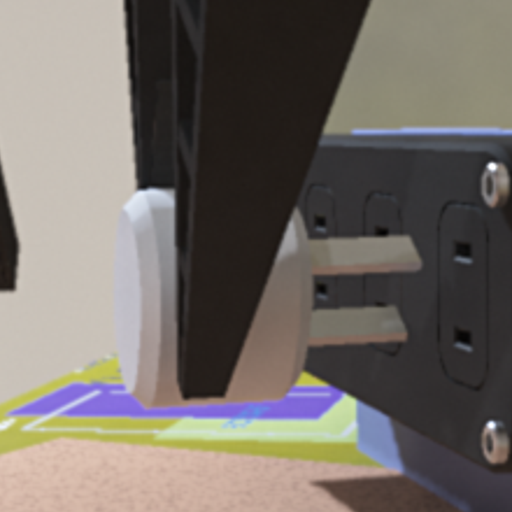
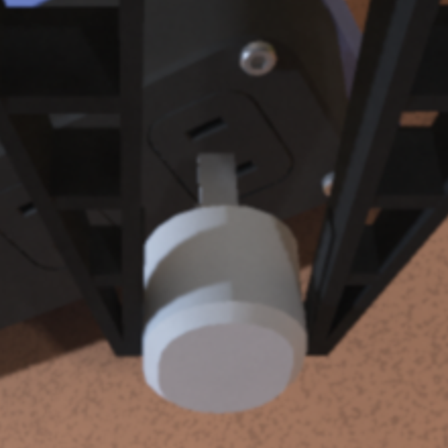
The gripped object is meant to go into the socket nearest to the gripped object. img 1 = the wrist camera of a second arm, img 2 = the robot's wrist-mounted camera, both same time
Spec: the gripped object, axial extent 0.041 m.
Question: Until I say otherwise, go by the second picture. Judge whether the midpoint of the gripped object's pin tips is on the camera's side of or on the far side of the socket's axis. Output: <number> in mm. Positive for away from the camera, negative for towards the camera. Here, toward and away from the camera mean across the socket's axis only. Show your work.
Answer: The second picture: tip at [213, 180], socket at [221, 151]
The first picture: tip at [409, 288], socket at [462, 295]
Let g be the gap along the axis, d the offset away from the second picture's camera, and s the offset to the right in the second picture
s ≈ -1.9 mm
In the second picture it looks 5.0 mm out along the axis: 0.71 g + 0.7 d = 5.0
In the first picture it looks -1.3 mm across the axis (down is positive): 0.85 d + 0.52 s = -1.3
Solving: g = 7.4 mm, d = -0.4 mm
Final answer: -0.4
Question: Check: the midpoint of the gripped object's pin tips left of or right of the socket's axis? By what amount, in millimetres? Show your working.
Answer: Tip at [213, 180], socket at [221, 151]
Gap along the axis ≈ 7.5 mm
Pushed straight in, it lands at [211, 150]
Its miss has a component of 10.1 px left
Scale that way ≈ 5.4 px/mm
Offset = 10.1 / 5.4 = 1.9 mm
Final answer: left, 1.9 mm
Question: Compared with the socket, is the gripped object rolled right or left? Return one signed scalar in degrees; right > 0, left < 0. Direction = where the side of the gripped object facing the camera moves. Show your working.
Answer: Across its tip, its midline runs from [196, 180] to [230, 180]
Matched to the socket, that would run from [198, 186] to [228, 174]
So it's rolled about 32° right
Final answer: 32
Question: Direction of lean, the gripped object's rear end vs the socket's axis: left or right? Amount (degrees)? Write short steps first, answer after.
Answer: Tip at [213, 180]
30 mm back along its center line: [221, 313]
If it were straight, that would be at [221, 313]
The difference has a component of 0.0 px left
At about 5.98 px/mm, that's 0.0 / 5.98 = 0.0 mm
Its rear end leans asin(0.0 / 30) = 0° that way
Final answer: 0°
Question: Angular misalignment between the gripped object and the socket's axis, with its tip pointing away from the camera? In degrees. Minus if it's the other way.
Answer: 0
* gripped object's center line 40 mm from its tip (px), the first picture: [137, 301]
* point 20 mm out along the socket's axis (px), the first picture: [329, 301]
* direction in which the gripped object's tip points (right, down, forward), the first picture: [0.97, -0.06, 0.24]
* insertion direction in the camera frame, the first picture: [0.97, -0.06, 0.24]
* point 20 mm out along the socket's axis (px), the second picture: [227, 234]
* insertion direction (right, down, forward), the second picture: [0.00, -0.86, 0.50]
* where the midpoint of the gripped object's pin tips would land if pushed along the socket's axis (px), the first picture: [458, 286]
